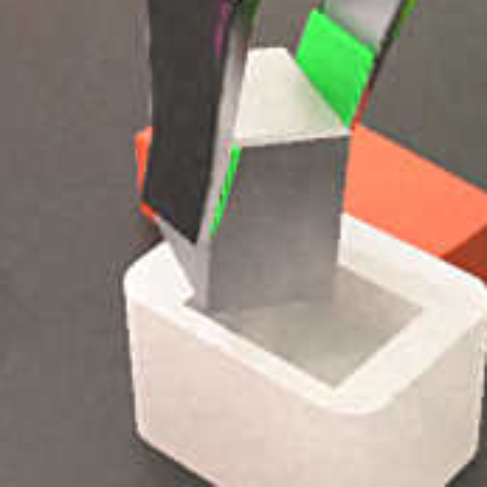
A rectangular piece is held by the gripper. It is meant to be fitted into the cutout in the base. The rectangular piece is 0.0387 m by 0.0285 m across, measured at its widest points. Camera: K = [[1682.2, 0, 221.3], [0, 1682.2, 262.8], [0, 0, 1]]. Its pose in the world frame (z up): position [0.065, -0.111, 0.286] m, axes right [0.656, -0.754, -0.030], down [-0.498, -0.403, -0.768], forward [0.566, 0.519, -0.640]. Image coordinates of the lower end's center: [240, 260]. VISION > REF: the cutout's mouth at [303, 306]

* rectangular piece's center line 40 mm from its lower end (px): [252, 100]
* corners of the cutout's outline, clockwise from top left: [181, 303], [275, 232], [426, 309], [334, 389]
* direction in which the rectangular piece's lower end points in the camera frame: [-0.06, 0.83, 0.55]
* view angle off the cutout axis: 48.7°
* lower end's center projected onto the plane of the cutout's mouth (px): [241, 274]
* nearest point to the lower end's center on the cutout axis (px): [303, 292]

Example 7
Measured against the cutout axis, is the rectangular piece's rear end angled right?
yes

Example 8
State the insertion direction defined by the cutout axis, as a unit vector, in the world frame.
[0.00, 0.00, -1.00]

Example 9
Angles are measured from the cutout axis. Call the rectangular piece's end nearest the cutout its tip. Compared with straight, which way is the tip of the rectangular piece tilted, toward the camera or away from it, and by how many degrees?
Toward the camera, 6.3°

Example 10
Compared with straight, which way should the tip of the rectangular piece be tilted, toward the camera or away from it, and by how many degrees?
Away from the camera, 6.3°

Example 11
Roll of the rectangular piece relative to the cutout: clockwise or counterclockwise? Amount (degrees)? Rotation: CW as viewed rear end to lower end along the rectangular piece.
clockwise, 31.0°

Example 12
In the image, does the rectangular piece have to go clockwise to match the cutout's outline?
No.

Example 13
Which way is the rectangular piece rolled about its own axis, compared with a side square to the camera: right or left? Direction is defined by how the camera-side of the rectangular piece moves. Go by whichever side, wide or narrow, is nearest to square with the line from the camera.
right

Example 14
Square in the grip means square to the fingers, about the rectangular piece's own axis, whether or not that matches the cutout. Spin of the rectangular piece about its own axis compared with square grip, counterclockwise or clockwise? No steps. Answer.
clockwise

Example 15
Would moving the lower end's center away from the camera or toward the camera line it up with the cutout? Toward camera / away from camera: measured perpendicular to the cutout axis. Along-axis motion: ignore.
toward
